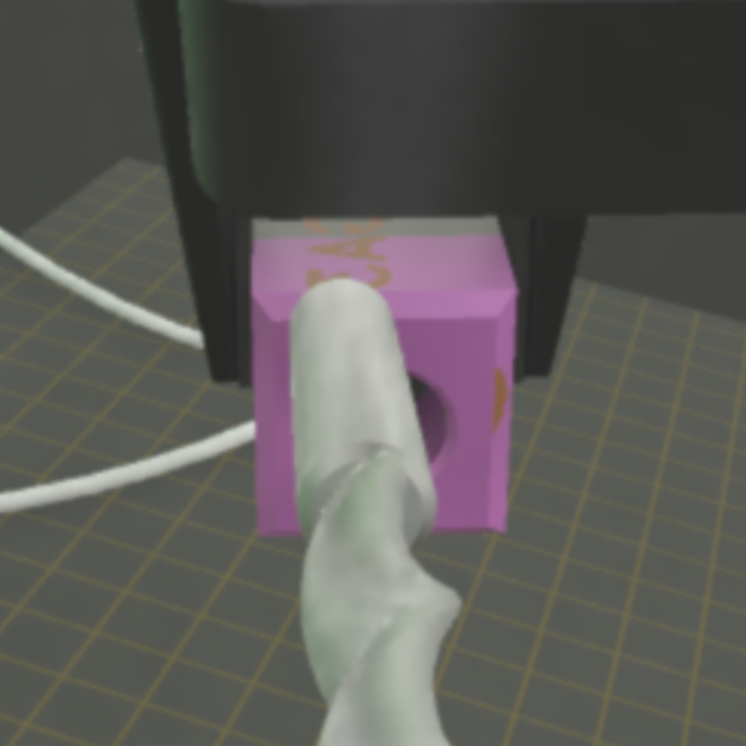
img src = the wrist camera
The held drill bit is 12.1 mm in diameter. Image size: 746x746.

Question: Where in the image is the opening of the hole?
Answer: [383, 432]
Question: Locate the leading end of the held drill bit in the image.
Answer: [341, 326]
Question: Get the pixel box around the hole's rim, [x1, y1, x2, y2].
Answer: [318, 375, 448, 487]
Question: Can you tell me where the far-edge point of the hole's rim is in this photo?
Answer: [388, 487]
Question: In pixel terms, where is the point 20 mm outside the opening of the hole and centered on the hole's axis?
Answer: [393, 521]
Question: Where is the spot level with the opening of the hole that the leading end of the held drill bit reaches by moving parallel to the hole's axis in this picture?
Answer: [340, 323]
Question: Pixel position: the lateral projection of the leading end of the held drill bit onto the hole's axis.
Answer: [383, 436]
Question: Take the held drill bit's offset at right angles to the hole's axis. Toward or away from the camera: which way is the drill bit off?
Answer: Toward the camera
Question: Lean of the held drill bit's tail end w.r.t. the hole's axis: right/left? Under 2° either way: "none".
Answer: none
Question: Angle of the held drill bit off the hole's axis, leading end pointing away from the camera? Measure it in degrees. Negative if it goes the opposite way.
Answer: 10
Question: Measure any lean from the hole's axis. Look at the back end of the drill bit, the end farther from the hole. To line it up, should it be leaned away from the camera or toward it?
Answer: Away
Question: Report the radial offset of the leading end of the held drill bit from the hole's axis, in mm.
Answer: 15.6 mm
